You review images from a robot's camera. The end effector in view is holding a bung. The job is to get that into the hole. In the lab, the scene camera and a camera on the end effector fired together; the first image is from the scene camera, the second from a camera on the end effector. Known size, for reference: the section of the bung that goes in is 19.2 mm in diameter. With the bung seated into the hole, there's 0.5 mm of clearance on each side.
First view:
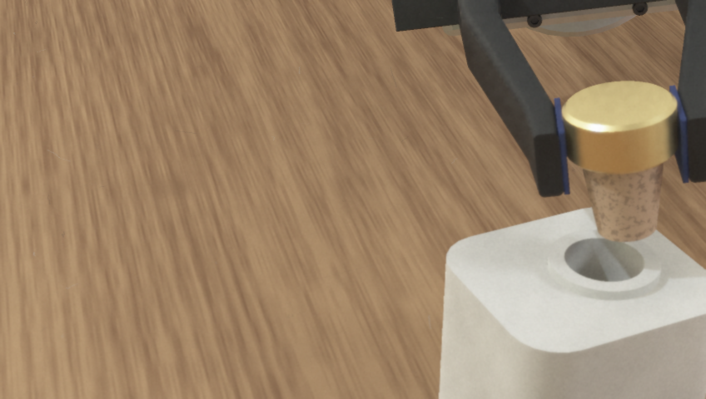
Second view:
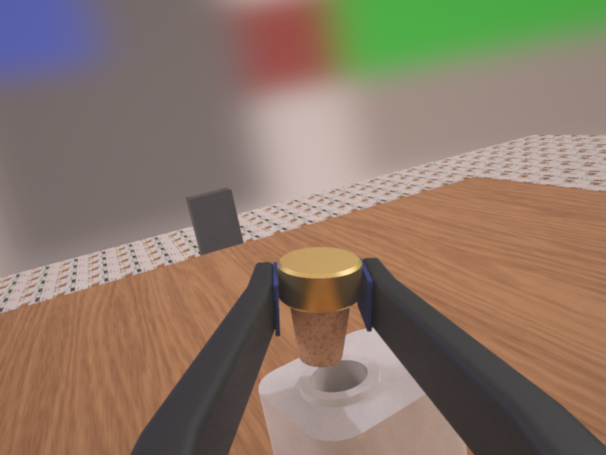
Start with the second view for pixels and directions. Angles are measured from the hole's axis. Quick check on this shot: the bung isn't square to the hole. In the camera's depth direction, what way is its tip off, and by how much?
Away from the camera, 2°
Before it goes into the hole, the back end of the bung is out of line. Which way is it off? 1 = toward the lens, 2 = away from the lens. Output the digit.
1
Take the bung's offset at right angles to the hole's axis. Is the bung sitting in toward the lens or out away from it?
in
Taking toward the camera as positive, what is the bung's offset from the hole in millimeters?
1 mm
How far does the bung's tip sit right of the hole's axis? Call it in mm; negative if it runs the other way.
-5
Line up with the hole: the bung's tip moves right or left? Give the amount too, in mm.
Right, 5 mm
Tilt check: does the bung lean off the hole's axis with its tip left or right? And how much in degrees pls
Left, 9 degrees
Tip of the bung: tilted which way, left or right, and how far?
9° to the left
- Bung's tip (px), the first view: [626, 227]
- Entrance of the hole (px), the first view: [604, 259]
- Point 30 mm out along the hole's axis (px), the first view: [617, 155]
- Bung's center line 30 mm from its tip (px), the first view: [619, 119]
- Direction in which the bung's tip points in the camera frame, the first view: [0.15, 0.87, 0.46]
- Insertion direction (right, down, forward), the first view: [-0.01, 0.86, 0.51]
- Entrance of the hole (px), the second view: [338, 375]
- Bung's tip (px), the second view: [320, 355]
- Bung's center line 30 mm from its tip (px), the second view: [319, 272]
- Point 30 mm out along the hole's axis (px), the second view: [323, 295]
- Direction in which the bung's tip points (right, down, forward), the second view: [0.02, 0.96, 0.29]
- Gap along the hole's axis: 9 mm
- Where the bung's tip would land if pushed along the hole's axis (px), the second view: [325, 379]
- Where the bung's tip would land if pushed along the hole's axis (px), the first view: [622, 257]
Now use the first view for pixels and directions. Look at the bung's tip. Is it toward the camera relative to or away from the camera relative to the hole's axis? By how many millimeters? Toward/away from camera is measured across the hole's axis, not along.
Away, 2 mm
